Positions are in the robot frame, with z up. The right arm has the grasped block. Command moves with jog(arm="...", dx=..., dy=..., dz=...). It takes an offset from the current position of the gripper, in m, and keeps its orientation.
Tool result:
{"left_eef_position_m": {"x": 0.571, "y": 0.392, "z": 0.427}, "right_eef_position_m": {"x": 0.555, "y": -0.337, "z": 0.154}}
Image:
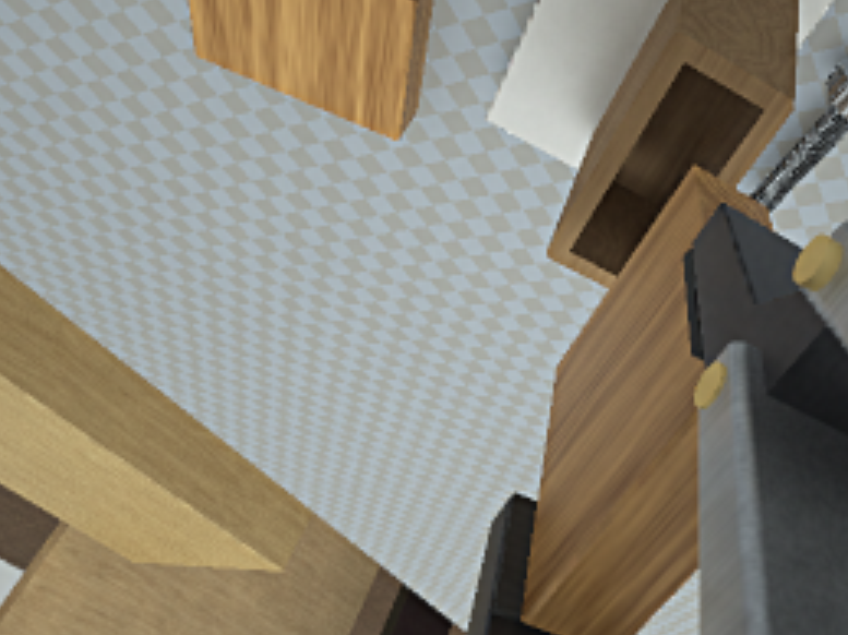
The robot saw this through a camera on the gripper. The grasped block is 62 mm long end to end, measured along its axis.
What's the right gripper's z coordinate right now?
0.154 m
